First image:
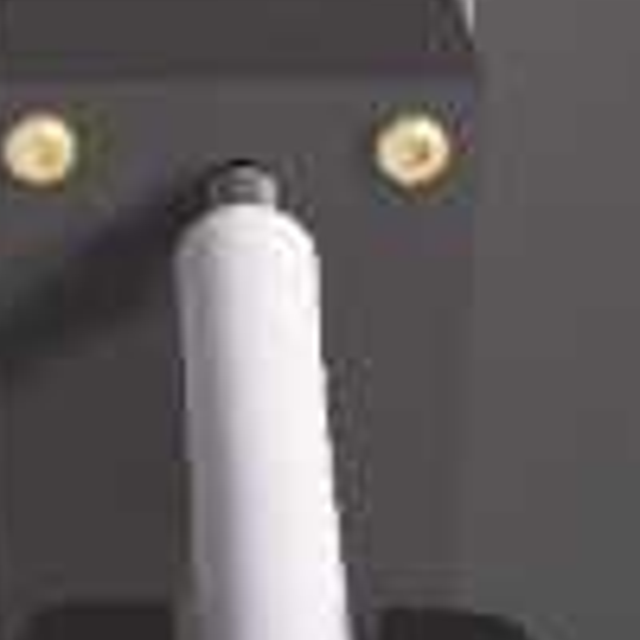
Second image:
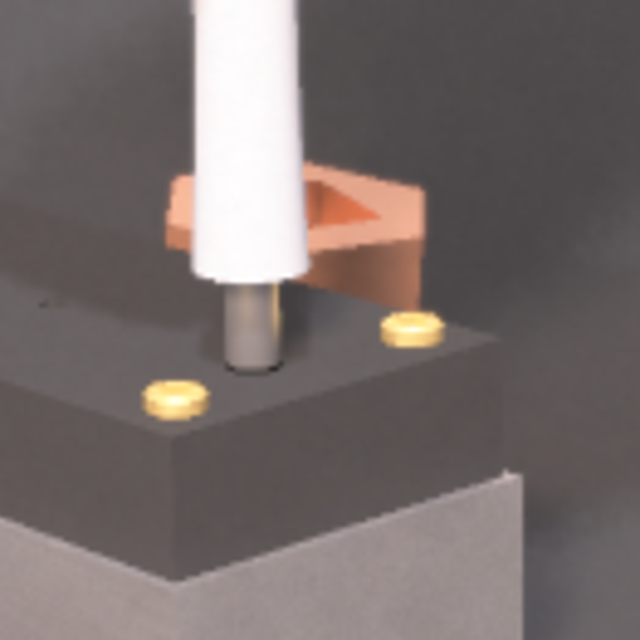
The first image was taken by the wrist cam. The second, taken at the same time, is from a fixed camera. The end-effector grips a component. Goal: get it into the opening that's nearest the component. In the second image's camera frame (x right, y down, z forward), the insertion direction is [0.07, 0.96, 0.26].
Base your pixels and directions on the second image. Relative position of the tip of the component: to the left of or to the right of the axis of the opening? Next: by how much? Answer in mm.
0.0 mm

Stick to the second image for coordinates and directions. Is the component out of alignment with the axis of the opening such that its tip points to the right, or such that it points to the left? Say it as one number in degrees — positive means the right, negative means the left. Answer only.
0

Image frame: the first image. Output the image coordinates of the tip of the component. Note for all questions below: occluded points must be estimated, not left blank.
[240, 189]

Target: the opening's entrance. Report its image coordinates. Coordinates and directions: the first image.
[239, 187]

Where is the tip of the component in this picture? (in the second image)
[252, 361]

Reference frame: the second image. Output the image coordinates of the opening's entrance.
[253, 365]

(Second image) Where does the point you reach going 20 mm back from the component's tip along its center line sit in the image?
[248, 141]

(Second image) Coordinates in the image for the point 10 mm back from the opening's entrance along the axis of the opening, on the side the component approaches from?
[251, 256]

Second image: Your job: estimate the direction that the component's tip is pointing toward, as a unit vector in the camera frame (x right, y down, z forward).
[0.07, 0.96, 0.25]

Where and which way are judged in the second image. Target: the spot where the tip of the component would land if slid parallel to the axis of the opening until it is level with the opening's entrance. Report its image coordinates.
[252, 365]

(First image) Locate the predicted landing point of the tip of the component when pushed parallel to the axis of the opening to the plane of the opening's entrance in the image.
[240, 186]
